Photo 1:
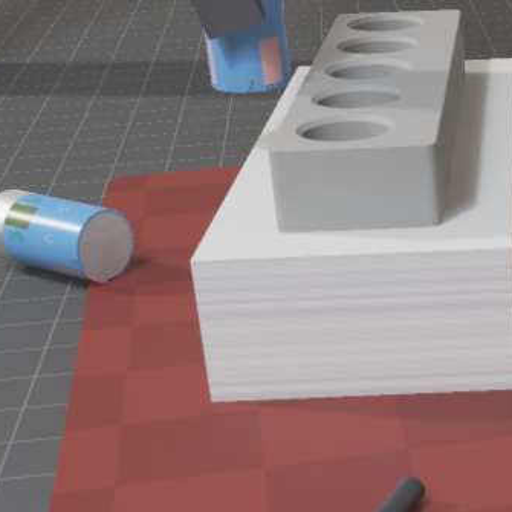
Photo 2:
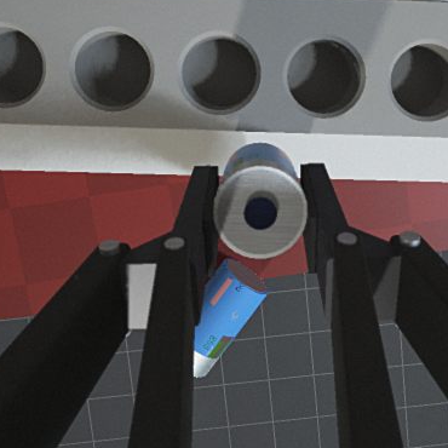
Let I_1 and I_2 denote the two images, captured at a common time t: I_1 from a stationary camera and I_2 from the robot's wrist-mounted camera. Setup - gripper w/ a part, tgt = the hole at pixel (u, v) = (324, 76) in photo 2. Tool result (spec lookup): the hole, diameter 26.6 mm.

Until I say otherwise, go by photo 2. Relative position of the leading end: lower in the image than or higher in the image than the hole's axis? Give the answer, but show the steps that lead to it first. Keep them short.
Leading end at (259, 177), hole at (324, 76)
Gap along the axis ≈ 0.2 mm
Pushed straight in, it lands at (259, 177)
Its miss has a component of 100.7 px toward the bottom of the picture
Scale that way ≈ 2.76 px/mm
Offset = 100.7 / 2.76 = 36.5 mm
=> Lower
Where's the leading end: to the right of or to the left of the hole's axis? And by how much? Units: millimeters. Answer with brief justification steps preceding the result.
Leading end at (259, 177), hole at (324, 76)
Gap along the axis ≈ 0.2 mm
Pushed straight in, it lands at (259, 177)
Its miss has a component of 64.5 px left
Scale that way ≈ 2.77 px/mm
Offset = 64.5 / 2.77 = 23.3 mm
=> 23.3 mm left
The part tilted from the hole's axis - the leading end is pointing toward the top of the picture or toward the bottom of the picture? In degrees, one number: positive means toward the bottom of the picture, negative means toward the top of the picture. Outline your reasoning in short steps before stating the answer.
Leading end at (259, 177)
50 mm back along its center line: (260, 212)
If it were straight, that would be at (260, 212)
The difference has a component of 0.0 px toward the bottom of the picture
At about 3.59 px/mm, that's 0.0 / 3.59 = 0.0 mm
Its tail end leans asin(0.0 / 50) = 0° that way
=> 0
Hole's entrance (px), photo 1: (357, 96)
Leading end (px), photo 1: (251, 83)
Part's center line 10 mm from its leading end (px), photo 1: (248, 53)
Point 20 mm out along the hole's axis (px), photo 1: (351, 33)
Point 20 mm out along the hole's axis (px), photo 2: (332, 77)
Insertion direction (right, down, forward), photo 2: [-0.04, -0.11, 0.99]
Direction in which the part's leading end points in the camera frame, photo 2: [-0.04, -0.11, 0.99]
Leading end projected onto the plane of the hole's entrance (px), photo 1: (251, 84)
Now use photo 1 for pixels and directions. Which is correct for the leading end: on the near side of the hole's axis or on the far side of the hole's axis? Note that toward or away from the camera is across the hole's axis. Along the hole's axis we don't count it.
Far side
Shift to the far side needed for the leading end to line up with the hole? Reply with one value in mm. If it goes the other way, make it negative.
-27.4
